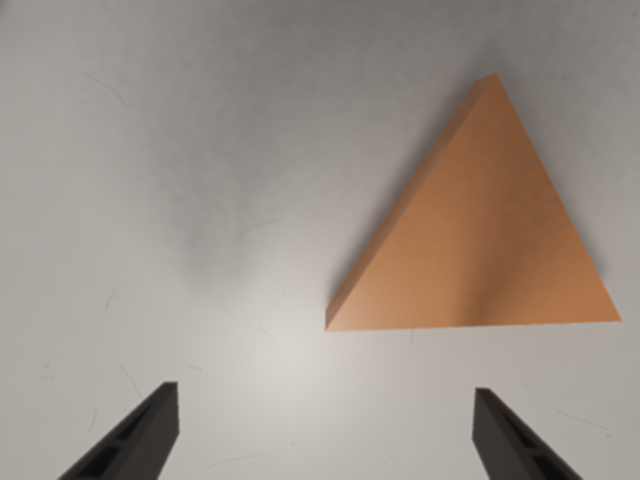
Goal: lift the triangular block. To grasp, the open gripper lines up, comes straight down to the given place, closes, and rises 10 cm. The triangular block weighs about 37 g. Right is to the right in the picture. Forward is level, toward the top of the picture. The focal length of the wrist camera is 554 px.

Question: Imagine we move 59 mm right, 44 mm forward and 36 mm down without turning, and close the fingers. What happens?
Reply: A finger hits the triangular block on the way in.

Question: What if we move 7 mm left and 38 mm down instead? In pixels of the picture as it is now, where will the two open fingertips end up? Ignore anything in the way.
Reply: (189, 341) and (412, 345)
